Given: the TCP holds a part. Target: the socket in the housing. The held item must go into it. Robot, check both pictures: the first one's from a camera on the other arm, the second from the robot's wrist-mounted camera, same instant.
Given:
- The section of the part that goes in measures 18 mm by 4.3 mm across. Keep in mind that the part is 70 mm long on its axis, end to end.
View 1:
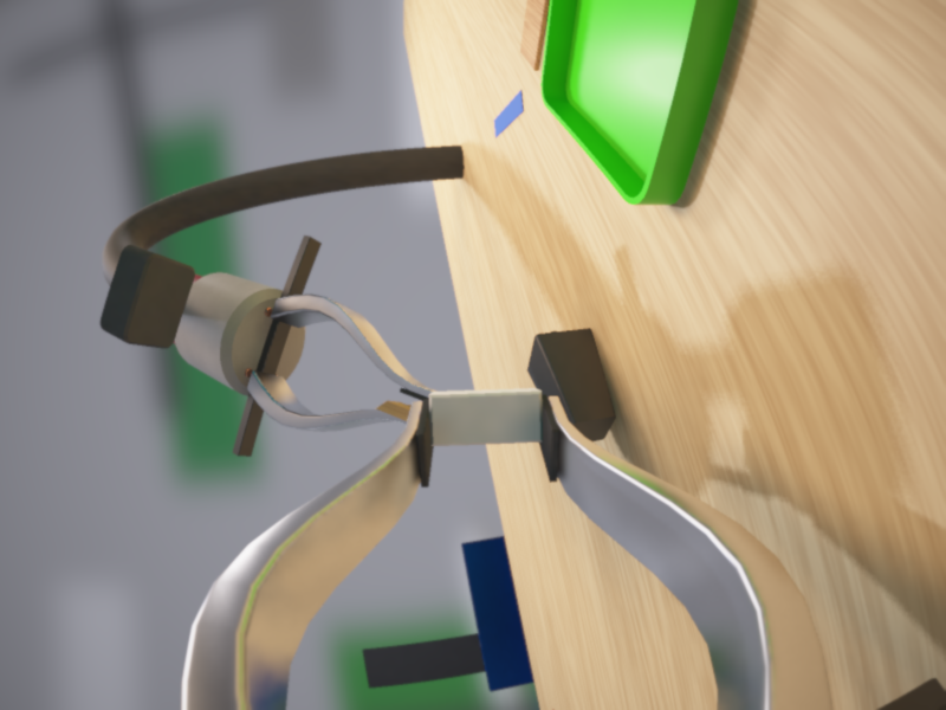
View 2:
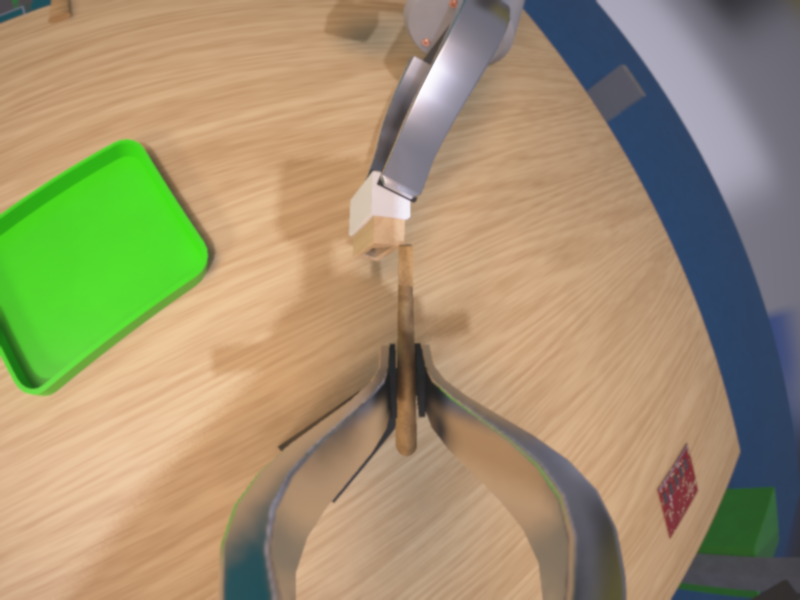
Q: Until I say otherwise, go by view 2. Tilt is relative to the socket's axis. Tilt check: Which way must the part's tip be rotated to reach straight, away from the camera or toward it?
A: The tip must be rotated 17° away from the camera.
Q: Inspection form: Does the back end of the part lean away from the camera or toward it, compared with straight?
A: The back end leans 17° away from the camera.
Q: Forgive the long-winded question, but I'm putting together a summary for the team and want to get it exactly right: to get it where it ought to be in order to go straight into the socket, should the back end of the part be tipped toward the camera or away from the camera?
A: Toward
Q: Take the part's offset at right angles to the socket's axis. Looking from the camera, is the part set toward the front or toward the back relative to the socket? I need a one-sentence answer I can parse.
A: It is set toward the front.
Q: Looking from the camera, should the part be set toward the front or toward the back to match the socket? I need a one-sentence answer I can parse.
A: It should be set toward the back.
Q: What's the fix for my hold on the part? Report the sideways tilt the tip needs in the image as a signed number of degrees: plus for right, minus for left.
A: 2°
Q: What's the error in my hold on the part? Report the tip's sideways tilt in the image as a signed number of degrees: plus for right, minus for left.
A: -2°
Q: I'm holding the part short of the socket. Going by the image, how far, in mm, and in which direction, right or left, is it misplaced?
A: 10 mm, right
